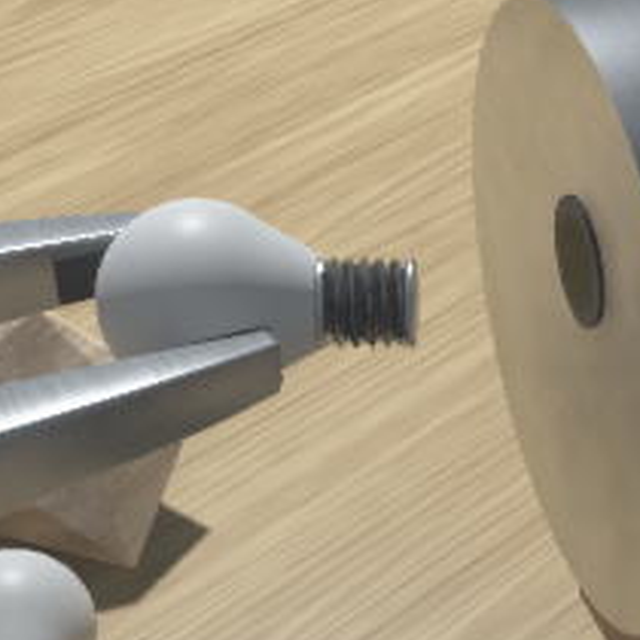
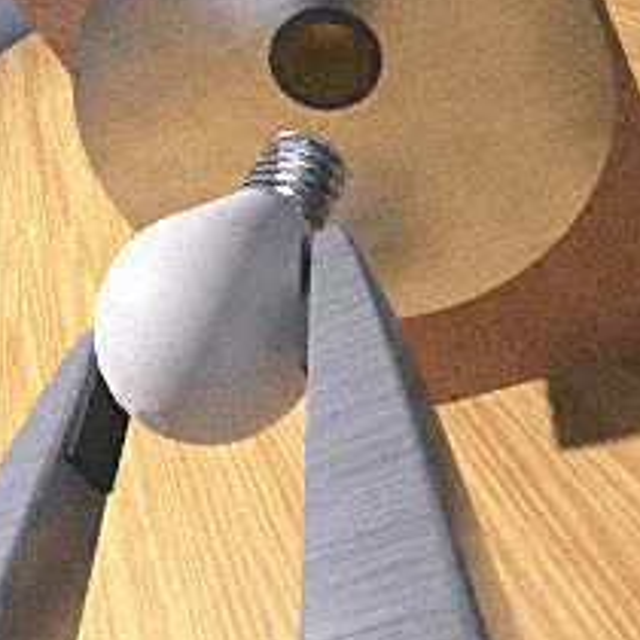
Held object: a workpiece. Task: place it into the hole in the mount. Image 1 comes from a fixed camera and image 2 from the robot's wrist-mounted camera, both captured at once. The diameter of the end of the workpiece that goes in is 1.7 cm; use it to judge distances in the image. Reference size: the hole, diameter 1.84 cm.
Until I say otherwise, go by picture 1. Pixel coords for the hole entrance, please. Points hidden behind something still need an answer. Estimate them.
(576, 262)
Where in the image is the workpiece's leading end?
(415, 303)
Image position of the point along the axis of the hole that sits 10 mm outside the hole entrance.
(523, 272)
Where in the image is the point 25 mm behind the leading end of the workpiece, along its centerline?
(274, 301)
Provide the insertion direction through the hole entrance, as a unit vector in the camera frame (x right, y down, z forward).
[0.93, -0.21, 0.30]
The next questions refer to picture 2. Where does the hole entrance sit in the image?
(325, 62)
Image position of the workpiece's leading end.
(308, 162)
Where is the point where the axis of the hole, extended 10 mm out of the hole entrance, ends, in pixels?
(321, 85)
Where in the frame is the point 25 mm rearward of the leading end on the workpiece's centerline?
(249, 260)
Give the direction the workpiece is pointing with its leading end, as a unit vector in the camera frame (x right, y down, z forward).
[0.40, -0.63, 0.67]
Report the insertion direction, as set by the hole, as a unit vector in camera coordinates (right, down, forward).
[0.10, -0.54, 0.84]
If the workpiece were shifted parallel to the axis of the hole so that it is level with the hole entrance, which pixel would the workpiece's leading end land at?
(322, 84)
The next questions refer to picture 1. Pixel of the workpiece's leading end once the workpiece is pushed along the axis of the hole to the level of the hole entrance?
(570, 274)
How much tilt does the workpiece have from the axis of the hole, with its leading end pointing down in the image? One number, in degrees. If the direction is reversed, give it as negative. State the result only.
11
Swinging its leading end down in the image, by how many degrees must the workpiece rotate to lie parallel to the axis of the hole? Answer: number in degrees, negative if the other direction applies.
-11
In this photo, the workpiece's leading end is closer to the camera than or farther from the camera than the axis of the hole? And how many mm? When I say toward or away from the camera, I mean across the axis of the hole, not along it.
5.1 mm farther
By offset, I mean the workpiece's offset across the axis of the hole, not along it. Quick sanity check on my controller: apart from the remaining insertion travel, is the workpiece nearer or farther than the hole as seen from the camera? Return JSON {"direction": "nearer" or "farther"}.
{"direction": "farther"}
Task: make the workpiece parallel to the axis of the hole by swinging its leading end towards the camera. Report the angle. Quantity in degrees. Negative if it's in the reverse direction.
-17
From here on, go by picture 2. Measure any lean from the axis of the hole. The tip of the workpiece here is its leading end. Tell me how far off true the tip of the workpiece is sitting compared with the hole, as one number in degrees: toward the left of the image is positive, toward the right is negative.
-16°
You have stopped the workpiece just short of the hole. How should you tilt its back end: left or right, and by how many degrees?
Right, 16°
